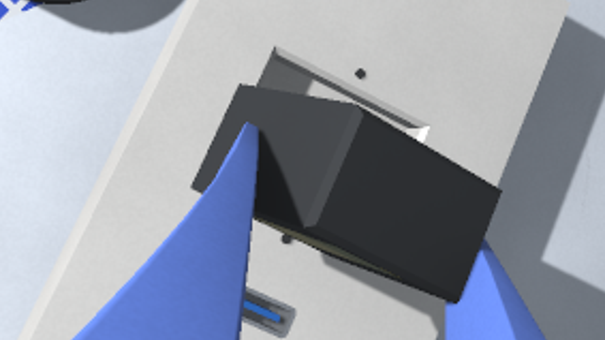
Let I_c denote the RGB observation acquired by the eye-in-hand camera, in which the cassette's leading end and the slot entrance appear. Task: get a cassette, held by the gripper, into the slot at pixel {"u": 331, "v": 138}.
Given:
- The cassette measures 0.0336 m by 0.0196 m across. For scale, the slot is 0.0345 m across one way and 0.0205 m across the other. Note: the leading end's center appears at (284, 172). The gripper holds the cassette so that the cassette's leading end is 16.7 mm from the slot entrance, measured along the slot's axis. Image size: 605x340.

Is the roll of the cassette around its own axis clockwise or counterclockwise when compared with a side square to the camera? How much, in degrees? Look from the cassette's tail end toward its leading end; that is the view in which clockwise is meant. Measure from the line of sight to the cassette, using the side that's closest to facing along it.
10° clockwise
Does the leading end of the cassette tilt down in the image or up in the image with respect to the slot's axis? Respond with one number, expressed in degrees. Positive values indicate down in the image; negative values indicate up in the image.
-5
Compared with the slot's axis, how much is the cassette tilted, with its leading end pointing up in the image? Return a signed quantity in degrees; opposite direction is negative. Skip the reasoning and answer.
+5
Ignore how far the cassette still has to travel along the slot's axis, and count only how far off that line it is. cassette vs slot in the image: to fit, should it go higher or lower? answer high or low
high
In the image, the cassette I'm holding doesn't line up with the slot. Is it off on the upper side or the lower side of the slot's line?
lower
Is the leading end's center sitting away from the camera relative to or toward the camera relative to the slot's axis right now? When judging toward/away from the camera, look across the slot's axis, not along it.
toward
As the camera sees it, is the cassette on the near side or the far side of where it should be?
the near side
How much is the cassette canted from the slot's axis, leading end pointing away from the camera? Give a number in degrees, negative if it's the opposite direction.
-16
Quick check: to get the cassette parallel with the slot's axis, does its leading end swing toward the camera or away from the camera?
away
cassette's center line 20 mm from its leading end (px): (348, 190)
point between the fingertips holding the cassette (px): (355, 195)
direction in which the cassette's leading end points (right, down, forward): [-0.58, -0.02, 0.81]
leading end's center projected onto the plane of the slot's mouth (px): (259, 168)
